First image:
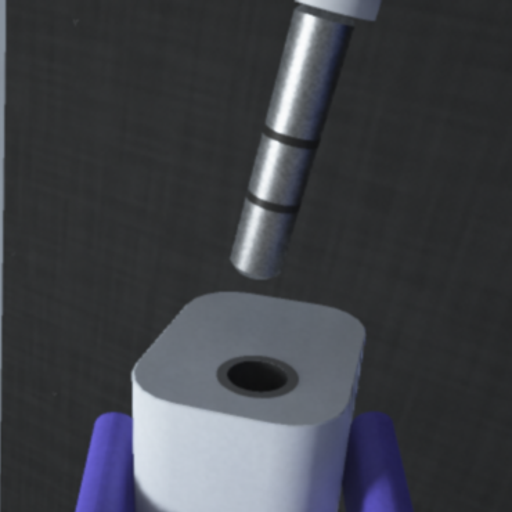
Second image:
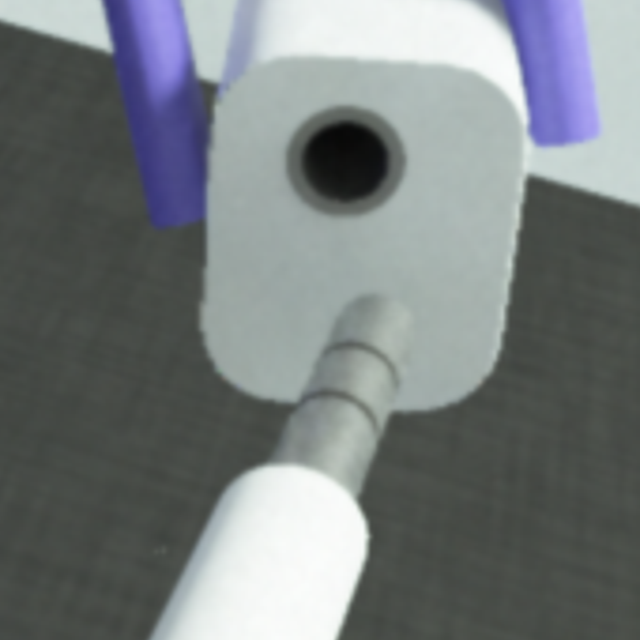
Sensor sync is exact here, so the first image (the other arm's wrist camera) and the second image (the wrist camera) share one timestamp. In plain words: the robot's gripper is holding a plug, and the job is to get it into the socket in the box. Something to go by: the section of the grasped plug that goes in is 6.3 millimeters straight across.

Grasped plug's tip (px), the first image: [253, 270]
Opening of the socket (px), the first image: [257, 376]
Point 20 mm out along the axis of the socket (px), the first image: [271, 206]
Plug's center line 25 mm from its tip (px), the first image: [313, 58]
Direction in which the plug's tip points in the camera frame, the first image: [-0.23, 0.84, 0.50]
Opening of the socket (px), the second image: [345, 162]
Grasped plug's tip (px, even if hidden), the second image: [378, 326]
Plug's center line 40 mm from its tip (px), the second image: [252, 621]
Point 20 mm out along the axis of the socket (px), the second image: [341, 276]
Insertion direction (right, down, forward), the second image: [0.10, -0.53, 0.84]
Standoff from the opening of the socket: 9 mm
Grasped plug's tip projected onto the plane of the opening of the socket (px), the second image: [378, 275]
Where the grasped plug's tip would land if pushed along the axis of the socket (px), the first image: [249, 334]

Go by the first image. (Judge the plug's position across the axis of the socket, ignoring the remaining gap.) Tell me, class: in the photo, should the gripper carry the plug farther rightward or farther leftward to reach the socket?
It should carry it farther rightward.

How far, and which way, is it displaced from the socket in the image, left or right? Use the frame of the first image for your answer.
1 mm left

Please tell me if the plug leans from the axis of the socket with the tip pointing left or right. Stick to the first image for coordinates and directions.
Left

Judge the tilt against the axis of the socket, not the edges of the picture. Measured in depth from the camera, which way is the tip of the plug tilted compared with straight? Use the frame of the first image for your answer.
Away from the camera

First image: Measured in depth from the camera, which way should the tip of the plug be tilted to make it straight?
Toward the camera

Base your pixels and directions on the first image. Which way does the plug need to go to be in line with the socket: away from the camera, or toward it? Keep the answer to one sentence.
It needs to go toward the camera.

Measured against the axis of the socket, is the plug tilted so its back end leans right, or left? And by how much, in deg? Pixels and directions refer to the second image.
Left, 11 deg
